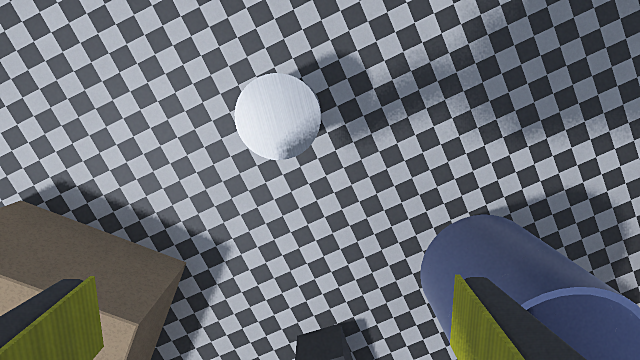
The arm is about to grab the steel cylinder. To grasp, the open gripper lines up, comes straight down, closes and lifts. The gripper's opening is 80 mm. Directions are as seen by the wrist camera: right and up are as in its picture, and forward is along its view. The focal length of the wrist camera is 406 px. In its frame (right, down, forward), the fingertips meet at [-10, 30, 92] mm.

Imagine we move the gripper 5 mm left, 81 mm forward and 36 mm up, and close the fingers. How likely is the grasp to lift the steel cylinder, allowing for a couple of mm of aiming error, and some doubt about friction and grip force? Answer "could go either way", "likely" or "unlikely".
unlikely

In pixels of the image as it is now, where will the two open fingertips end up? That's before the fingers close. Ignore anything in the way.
[190, 164] and [377, 163]

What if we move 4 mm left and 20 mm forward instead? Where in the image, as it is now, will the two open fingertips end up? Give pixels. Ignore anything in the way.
[123, 288] and [413, 287]

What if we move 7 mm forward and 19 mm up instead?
[115, 226] and [442, 224]
